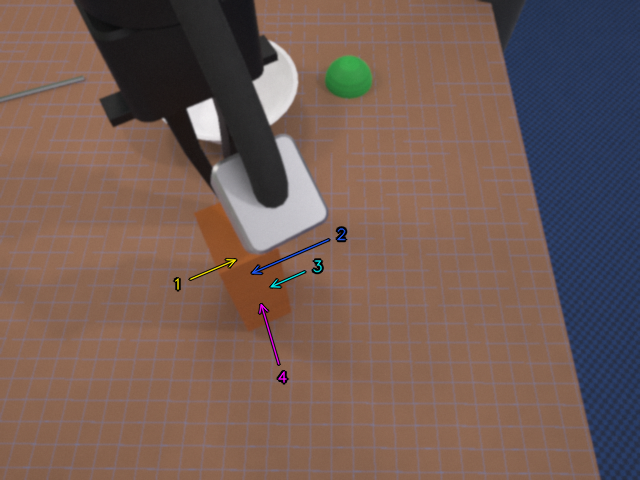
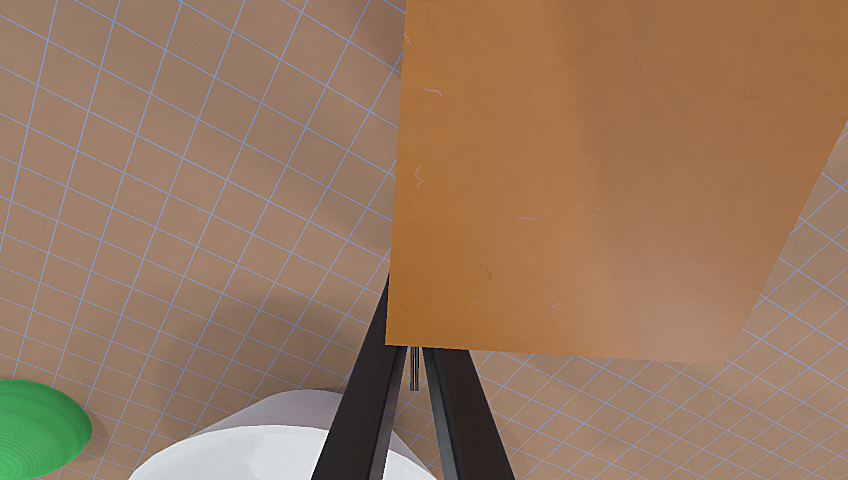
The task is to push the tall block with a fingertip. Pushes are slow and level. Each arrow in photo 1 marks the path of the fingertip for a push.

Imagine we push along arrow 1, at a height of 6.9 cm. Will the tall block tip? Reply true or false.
true
